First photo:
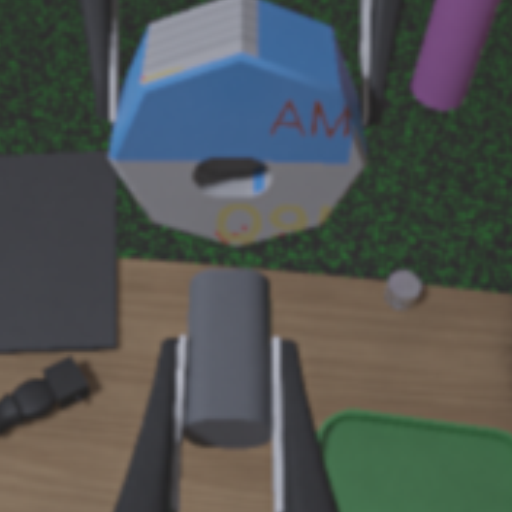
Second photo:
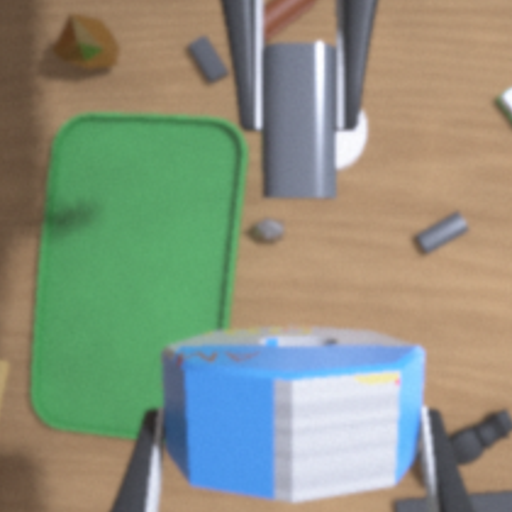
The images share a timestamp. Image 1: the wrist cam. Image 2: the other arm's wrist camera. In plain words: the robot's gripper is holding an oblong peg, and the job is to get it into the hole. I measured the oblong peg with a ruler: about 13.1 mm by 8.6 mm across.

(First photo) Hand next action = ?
It's lined up and straight, so guide it straight in.
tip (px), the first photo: [230, 286]
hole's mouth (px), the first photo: [232, 177]
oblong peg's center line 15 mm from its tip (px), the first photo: [229, 362]
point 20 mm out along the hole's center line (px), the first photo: [230, 259]
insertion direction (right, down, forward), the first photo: [0.01, -0.83, 0.55]
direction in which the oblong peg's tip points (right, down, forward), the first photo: [0.01, -0.83, 0.55]
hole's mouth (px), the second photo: [298, 341]
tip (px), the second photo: [299, 198]
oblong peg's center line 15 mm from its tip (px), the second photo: [299, 115]
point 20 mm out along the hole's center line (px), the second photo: [299, 230]
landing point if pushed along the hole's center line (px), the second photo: [298, 341]
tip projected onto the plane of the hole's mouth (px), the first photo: [232, 177]
